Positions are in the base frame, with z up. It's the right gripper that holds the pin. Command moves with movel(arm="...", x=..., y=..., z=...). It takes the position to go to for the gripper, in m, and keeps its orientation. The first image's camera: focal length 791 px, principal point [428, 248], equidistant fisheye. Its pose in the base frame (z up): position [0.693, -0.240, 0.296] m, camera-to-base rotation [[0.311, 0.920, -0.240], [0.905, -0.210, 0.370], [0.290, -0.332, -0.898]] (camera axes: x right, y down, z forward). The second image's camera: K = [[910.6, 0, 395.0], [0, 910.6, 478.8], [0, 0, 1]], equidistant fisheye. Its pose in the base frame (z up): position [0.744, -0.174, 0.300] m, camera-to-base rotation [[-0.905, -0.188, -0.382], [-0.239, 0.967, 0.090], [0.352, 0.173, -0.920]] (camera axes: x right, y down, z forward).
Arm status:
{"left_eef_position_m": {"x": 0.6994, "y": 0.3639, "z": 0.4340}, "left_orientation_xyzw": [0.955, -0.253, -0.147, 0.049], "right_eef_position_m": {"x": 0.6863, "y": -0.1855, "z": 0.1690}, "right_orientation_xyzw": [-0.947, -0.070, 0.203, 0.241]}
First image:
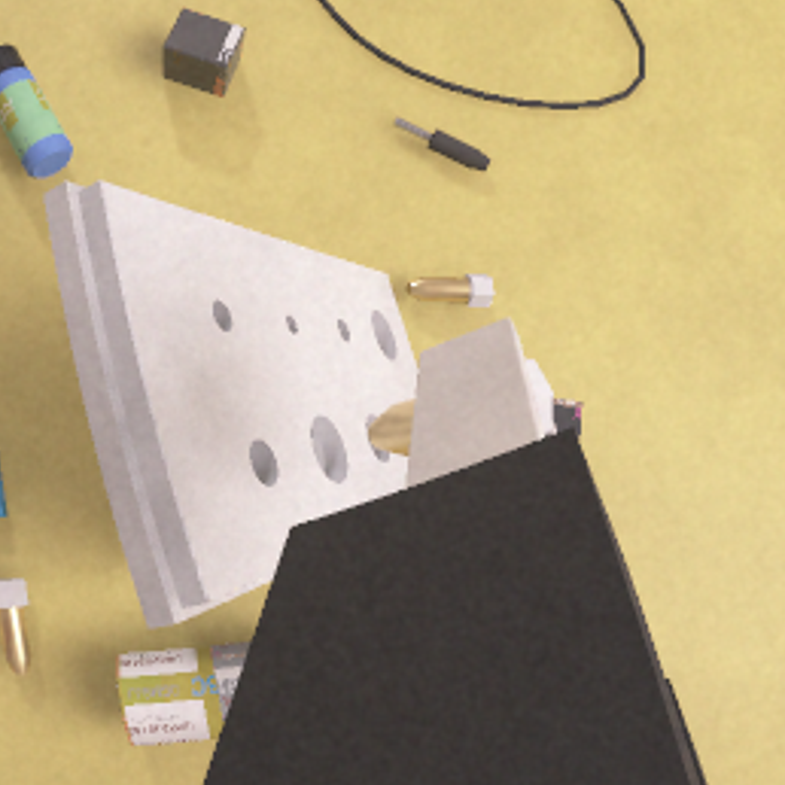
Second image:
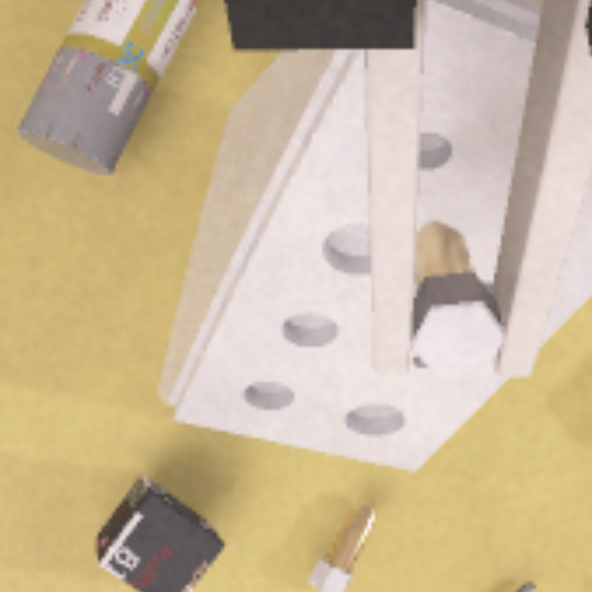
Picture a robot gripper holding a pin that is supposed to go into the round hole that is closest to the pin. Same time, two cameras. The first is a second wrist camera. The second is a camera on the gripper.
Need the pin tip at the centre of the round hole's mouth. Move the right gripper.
movel(arm="right", x=0.6844, y=-0.2053, z=0.1489)
